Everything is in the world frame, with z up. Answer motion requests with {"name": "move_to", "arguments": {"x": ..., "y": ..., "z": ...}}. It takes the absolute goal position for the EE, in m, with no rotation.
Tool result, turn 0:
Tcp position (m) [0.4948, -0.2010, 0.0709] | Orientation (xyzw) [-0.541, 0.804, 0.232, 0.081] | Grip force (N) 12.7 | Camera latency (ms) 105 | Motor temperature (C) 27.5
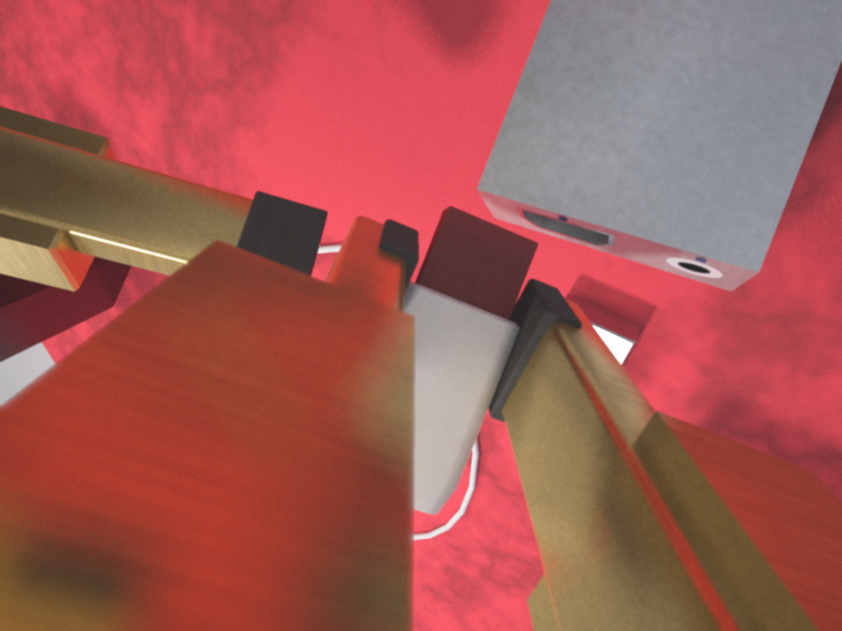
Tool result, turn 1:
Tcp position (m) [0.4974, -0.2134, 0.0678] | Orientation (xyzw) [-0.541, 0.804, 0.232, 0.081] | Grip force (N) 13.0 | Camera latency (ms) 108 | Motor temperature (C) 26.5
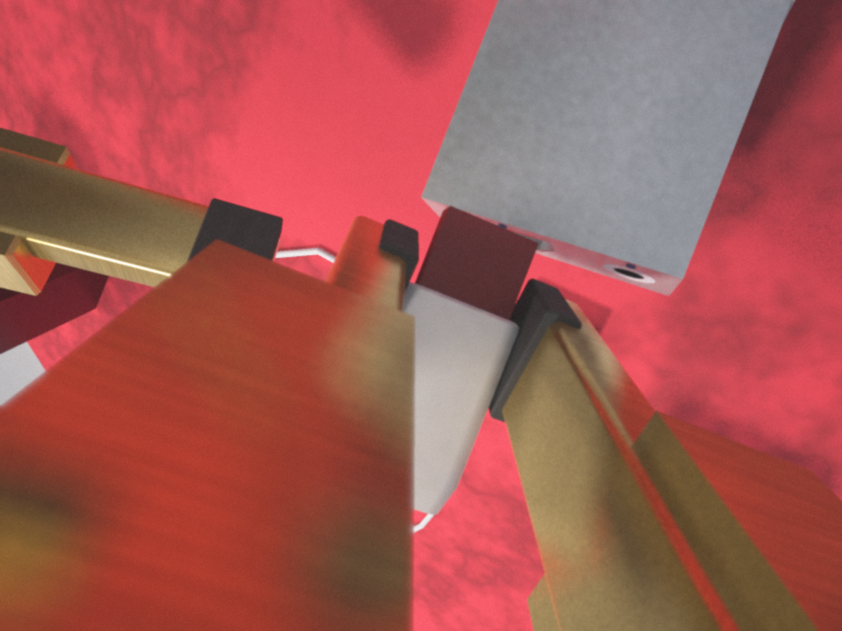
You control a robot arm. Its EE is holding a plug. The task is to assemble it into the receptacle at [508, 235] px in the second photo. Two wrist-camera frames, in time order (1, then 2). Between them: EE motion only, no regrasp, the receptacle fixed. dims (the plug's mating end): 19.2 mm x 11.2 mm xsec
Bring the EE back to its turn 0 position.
{"name": "move_to", "arguments": {"x": 0.4948, "y": -0.2010, "z": 0.0709}}
